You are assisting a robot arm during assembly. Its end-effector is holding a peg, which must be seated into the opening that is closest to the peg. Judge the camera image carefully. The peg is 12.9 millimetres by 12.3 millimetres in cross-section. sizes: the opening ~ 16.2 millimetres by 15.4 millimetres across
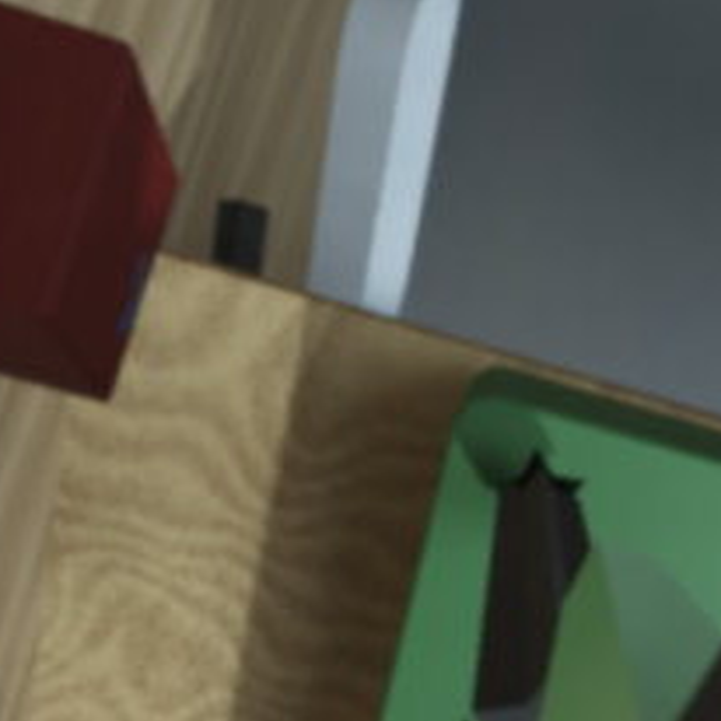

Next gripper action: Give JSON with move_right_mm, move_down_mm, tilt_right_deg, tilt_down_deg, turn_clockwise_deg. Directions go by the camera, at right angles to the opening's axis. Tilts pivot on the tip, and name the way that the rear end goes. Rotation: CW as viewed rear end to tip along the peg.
{"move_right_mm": 0.1, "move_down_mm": 0.0, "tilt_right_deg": 0, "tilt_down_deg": 2, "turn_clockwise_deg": -8}

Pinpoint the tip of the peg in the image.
[538, 507]

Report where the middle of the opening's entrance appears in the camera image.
[538, 498]

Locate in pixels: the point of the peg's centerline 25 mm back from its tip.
[540, 545]

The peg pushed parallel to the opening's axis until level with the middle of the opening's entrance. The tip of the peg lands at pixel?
[537, 497]
